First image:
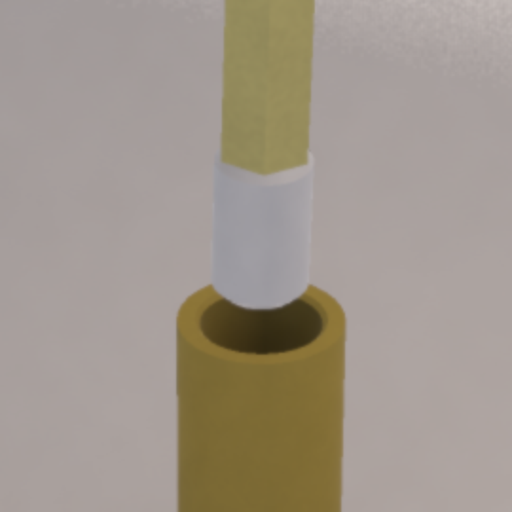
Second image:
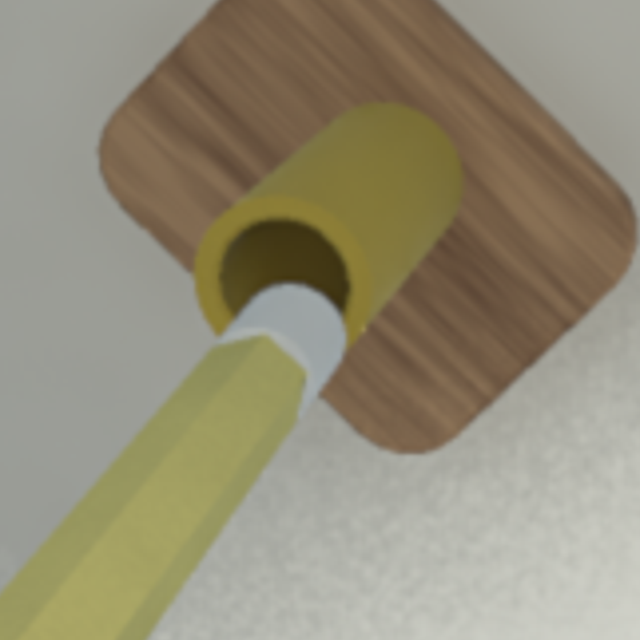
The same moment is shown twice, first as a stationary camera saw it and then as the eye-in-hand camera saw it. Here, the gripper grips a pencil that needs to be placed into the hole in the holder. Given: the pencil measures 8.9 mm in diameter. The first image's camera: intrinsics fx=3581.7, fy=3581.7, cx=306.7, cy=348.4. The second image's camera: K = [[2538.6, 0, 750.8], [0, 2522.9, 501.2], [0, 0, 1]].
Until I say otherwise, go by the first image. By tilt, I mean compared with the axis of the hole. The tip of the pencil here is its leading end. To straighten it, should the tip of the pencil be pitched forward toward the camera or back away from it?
The tip should be pitched forward toward the camera.
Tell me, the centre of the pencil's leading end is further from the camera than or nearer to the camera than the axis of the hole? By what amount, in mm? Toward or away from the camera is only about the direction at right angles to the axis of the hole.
nearer, 3.6 mm
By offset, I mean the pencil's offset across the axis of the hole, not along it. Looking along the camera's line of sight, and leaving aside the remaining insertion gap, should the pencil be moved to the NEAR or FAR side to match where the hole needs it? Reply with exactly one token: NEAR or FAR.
FAR
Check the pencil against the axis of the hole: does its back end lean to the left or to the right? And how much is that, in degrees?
right, 1 deg
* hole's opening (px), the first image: (261, 319)
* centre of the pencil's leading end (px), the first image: (259, 288)
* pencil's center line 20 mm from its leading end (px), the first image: (266, 97)
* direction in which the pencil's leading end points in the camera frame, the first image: [-0.04, 0.83, 0.55]
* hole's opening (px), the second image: (282, 284)
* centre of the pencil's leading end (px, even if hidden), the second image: (295, 332)
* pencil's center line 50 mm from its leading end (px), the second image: (130, 546)
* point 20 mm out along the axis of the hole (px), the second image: (217, 350)
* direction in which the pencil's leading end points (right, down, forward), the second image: [0.05, -0.35, 0.94]
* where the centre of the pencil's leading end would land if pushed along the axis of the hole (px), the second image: (311, 314)
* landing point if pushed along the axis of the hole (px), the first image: (259, 339)
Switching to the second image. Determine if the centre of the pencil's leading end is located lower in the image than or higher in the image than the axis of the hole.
lower
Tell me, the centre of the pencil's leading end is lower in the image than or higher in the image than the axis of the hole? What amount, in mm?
lower, 2.7 mm
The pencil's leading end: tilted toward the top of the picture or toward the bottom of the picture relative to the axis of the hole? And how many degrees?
0 deg
